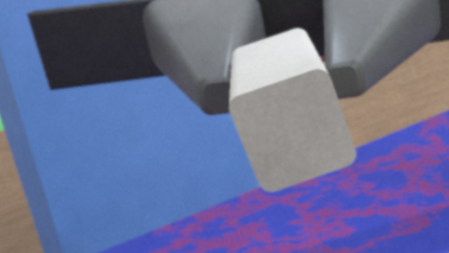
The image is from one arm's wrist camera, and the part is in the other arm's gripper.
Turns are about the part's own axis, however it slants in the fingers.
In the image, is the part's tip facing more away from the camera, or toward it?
Toward
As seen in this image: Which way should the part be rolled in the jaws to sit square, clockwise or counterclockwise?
Clockwise
